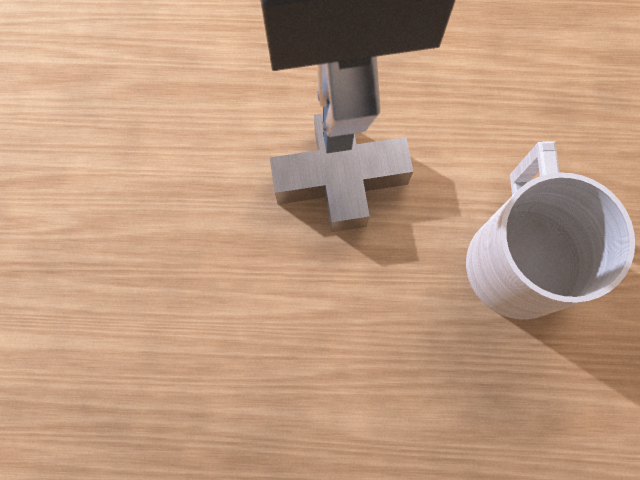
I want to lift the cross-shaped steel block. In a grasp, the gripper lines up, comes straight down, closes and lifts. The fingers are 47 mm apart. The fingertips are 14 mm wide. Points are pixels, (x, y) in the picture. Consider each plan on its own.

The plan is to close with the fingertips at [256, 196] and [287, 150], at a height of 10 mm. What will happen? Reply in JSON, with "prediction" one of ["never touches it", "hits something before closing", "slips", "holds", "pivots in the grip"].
{"prediction": "slips"}

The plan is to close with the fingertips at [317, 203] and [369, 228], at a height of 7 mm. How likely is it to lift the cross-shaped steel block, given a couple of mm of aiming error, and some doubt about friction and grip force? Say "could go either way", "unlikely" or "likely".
unlikely
